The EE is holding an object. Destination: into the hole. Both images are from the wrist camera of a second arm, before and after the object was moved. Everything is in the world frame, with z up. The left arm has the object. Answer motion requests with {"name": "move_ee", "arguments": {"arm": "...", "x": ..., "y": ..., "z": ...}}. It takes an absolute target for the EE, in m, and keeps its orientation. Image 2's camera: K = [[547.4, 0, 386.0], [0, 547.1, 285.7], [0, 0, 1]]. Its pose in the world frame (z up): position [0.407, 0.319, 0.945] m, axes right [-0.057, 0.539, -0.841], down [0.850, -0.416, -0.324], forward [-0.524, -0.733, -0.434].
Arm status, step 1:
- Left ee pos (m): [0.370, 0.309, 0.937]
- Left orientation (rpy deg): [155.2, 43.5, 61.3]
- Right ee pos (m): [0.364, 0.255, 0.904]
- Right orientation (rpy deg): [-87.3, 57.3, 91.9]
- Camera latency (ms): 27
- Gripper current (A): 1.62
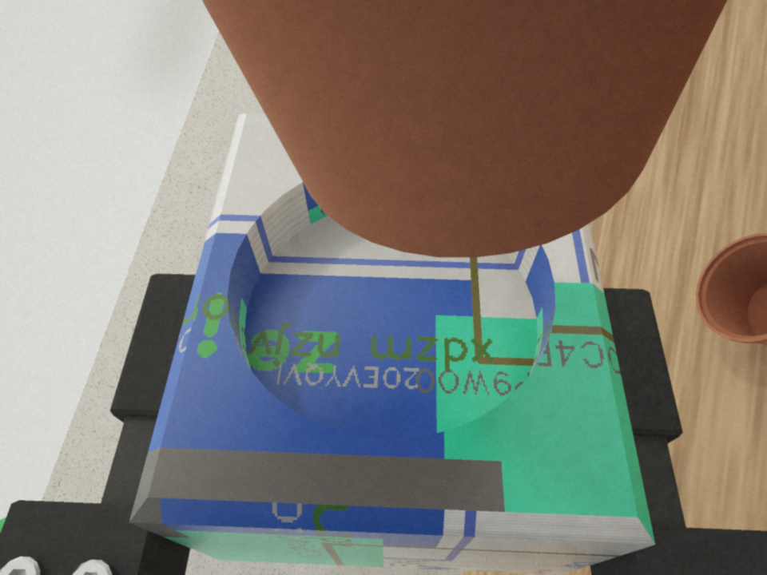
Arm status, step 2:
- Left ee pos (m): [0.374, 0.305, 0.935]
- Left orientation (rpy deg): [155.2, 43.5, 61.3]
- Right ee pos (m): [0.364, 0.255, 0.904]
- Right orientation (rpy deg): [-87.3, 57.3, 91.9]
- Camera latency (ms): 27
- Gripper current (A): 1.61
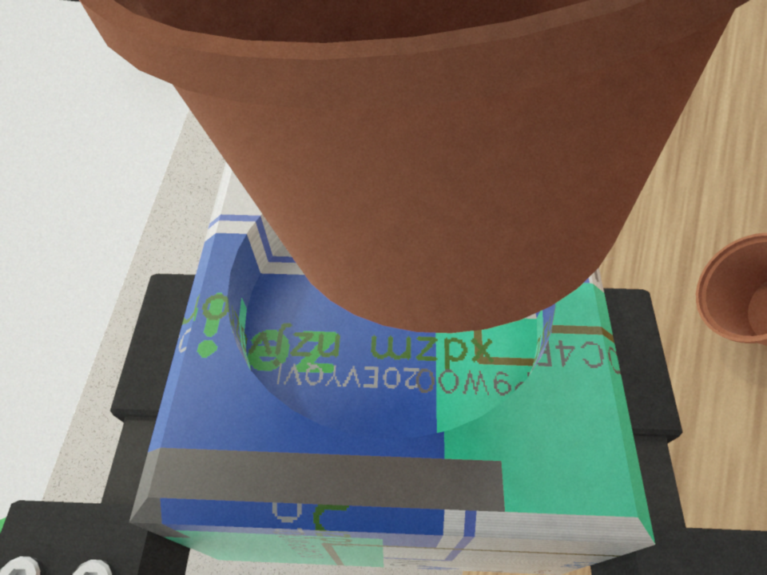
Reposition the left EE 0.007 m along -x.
{"name": "move_ee", "arguments": {"arm": "left", "x": 0.367, "y": 0.305, "z": 0.935}}
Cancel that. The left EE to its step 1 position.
{"name": "move_ee", "arguments": {"arm": "left", "x": 0.370, "y": 0.309, "z": 0.937}}
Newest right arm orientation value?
[-87.3, 57.3, 91.9]
